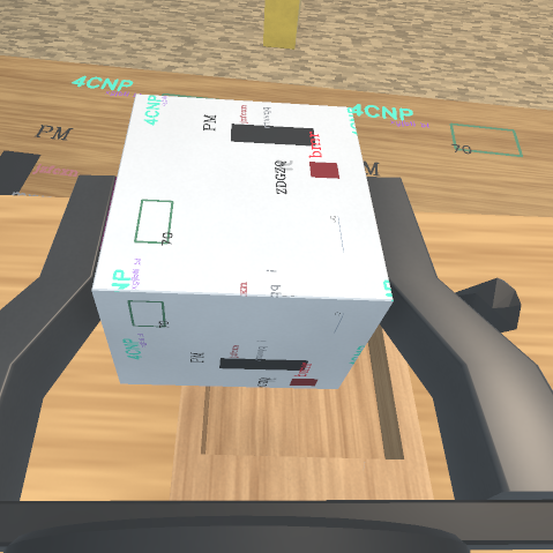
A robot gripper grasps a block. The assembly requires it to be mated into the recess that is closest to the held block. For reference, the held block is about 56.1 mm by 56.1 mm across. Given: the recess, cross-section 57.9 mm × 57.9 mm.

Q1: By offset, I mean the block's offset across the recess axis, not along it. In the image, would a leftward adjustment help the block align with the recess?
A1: No
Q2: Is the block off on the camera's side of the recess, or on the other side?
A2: the other side
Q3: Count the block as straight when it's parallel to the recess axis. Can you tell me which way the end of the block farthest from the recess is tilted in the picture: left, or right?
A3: Right
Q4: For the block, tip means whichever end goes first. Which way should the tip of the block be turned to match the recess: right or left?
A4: Right
